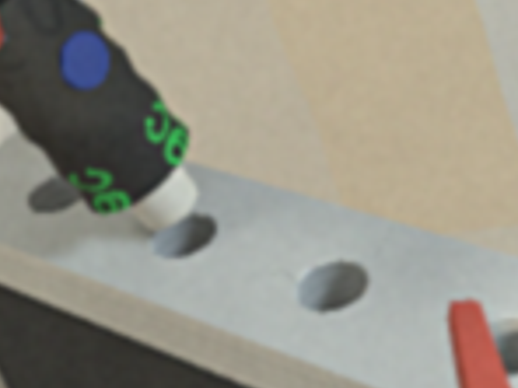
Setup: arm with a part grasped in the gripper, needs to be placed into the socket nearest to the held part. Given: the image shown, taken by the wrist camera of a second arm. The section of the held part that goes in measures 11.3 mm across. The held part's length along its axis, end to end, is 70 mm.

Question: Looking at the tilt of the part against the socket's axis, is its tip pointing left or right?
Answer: Right
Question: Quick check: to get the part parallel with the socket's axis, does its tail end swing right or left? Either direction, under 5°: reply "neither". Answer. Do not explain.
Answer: Right
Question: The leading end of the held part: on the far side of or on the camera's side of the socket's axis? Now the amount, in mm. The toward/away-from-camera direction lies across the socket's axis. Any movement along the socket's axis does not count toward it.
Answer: Far side, 4.1 mm
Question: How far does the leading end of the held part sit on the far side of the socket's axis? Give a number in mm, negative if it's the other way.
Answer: +4.1
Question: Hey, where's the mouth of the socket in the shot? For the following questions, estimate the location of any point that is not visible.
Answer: (183, 235)
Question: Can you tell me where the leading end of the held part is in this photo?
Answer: (171, 206)
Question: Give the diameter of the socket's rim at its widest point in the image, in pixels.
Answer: 69 px
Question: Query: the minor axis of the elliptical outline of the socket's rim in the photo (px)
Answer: 40 px
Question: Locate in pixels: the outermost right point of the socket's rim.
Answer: (215, 223)
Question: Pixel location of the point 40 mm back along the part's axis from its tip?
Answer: (30, 42)
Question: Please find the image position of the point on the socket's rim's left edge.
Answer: (150, 247)
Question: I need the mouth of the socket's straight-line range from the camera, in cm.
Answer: 24.7 cm
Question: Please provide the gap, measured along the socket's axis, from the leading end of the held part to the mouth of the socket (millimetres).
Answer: 3.6 mm
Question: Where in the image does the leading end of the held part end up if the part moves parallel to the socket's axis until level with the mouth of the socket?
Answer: (177, 222)
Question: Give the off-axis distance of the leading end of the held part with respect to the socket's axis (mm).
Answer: 4.1 mm
